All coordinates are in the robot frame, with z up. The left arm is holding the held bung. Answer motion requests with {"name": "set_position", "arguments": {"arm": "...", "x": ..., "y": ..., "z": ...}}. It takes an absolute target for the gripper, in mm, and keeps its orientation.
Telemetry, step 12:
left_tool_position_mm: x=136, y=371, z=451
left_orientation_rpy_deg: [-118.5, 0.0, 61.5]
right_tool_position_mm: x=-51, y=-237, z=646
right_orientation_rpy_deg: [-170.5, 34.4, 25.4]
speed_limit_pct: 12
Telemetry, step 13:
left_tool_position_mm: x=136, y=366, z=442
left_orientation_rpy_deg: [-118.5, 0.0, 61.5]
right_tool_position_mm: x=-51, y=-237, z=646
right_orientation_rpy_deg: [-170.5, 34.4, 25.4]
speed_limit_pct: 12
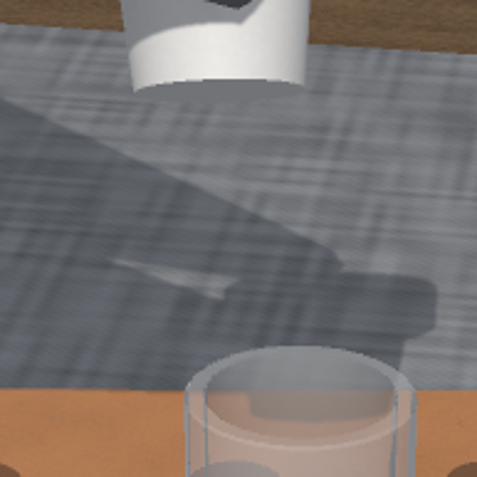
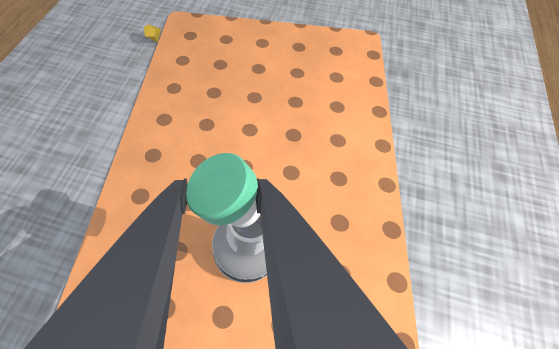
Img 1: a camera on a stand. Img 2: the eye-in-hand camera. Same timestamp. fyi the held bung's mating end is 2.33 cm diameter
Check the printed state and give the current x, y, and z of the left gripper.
x=136, y=366, z=442

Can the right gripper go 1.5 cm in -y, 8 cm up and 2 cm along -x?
{"name": "set_position", "arguments": {"arm": "right", "x": -71, "y": -252, "z": 726}}

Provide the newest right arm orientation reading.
[-170.5, 34.4, 25.4]
